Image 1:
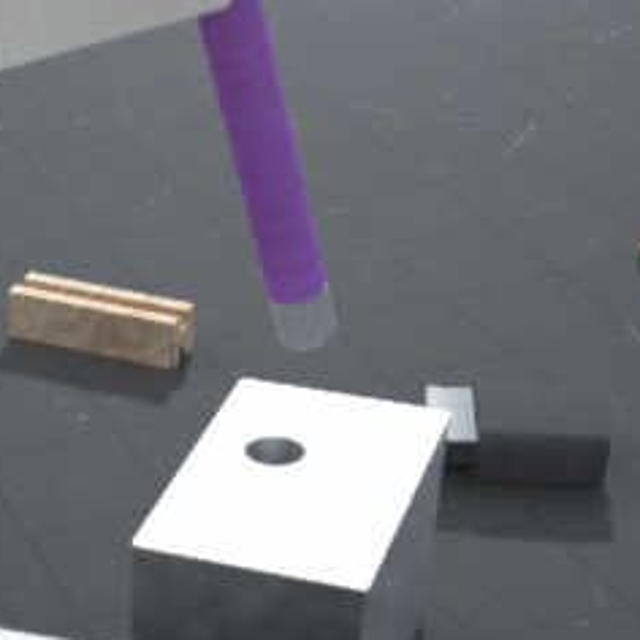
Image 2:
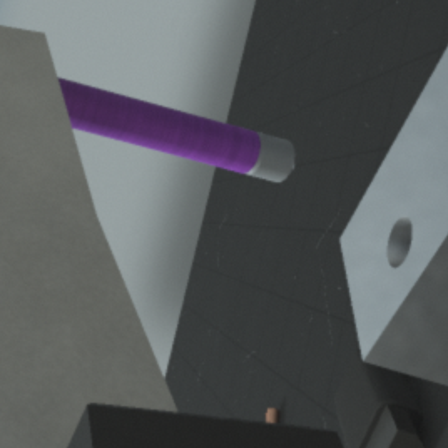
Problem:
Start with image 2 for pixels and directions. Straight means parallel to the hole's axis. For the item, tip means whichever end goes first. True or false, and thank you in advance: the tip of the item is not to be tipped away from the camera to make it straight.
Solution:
True
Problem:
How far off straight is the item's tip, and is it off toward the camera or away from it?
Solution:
17°, away from the camera
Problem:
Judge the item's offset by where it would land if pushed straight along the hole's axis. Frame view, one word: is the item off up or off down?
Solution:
up
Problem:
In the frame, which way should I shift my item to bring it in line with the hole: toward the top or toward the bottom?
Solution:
bottom
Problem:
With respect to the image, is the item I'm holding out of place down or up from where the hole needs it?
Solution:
up
